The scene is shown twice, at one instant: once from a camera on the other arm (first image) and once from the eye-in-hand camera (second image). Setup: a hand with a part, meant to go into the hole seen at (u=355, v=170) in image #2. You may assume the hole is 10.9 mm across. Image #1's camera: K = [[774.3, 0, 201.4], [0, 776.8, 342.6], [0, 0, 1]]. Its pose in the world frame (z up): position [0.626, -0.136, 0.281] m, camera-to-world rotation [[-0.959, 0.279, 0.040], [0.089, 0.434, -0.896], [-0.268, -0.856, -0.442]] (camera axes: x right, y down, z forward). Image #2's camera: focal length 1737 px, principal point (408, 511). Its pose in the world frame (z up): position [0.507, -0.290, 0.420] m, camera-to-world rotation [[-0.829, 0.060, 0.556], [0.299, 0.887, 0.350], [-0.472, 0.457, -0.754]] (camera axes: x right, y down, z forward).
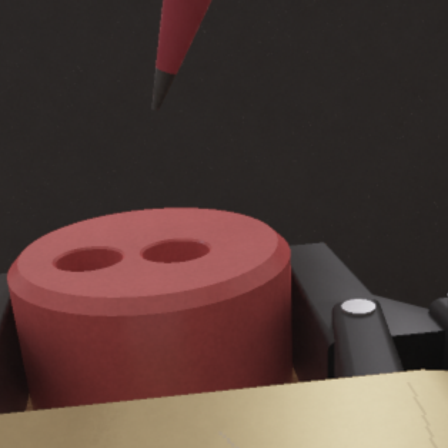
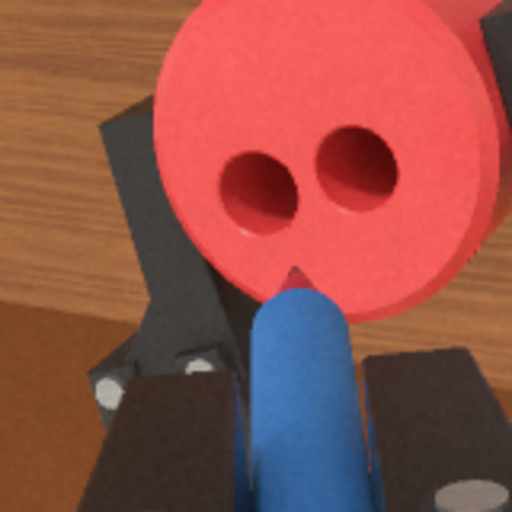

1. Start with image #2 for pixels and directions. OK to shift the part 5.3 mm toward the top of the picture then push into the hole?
No. Swing the part's tail end 22° to the left and 2° toward the bottom of the picture, pivoting on its leading end. Then make that move, and push it straight in.
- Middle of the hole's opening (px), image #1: (175, 250)
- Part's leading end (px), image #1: (155, 109)
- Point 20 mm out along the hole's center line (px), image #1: (164, 122)
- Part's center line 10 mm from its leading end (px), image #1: (175, 37)
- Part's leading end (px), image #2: (295, 269)
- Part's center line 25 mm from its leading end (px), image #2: (301, 343)
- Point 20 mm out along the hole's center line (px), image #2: (299, 217)
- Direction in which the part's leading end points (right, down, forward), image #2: [-0.08, -0.42, 0.90]
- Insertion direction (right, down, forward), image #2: [0.30, -0.44, 0.85]
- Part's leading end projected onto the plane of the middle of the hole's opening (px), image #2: (359, 212)
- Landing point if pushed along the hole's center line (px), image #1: (169, 261)
